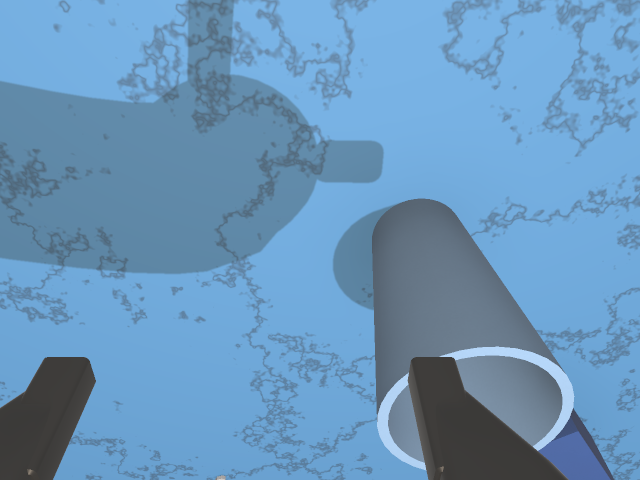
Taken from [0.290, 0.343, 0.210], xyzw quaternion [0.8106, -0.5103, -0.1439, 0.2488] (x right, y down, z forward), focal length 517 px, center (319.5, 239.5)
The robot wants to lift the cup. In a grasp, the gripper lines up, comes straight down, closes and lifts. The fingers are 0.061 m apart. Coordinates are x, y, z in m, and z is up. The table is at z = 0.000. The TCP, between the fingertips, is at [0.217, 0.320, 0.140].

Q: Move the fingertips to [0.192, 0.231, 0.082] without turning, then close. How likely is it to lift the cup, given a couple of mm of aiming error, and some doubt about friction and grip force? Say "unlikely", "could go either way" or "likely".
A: unlikely
